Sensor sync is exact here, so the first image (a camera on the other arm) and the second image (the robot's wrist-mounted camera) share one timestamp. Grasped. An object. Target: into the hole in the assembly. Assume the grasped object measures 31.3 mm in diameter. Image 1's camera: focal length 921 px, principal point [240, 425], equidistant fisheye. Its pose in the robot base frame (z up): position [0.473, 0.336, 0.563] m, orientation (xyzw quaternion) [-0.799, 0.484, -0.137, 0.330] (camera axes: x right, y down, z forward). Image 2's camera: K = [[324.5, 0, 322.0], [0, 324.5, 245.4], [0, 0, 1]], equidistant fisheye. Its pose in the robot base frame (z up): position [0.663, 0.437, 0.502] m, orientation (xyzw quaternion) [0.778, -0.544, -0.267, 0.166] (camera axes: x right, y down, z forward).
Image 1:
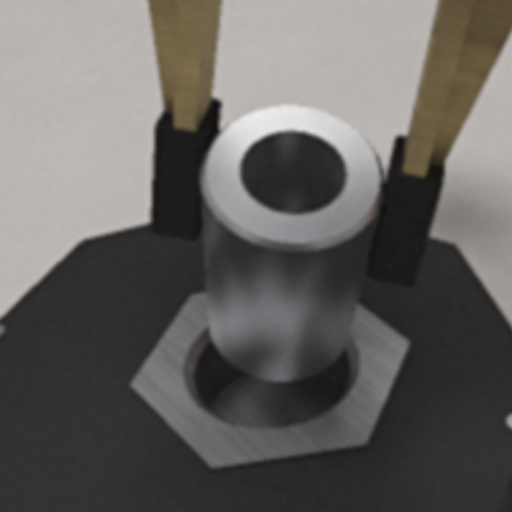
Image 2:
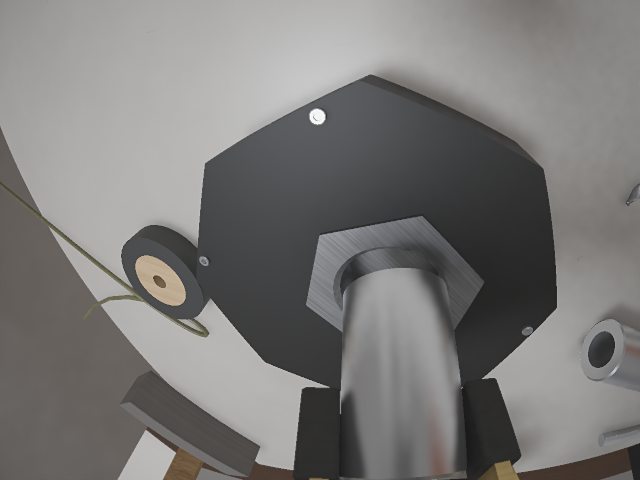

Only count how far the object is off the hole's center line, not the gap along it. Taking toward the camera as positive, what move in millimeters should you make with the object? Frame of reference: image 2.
-7 mm
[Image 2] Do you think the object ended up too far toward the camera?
Yes
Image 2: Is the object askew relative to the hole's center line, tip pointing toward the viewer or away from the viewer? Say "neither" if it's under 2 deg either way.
toward
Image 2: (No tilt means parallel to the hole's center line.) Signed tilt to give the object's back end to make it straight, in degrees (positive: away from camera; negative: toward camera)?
-19°
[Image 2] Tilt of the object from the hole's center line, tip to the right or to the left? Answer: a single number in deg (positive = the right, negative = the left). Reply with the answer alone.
-9
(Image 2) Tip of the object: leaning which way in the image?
Left
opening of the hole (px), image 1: [271, 362]
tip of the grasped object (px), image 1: [280, 316]
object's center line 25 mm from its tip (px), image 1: [285, 254]
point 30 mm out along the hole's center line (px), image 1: [259, 254]
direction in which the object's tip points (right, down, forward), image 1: [-0.01, 0.37, 0.93]
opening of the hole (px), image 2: [390, 295]
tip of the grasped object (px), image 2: [395, 297]
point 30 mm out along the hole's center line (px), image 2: [380, 370]
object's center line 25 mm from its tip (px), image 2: [400, 379]
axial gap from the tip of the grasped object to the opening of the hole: 8 mm
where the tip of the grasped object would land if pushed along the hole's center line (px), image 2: [396, 280]
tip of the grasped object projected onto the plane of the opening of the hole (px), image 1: [282, 342]
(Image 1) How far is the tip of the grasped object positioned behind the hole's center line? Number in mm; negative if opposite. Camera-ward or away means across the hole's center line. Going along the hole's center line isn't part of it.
6
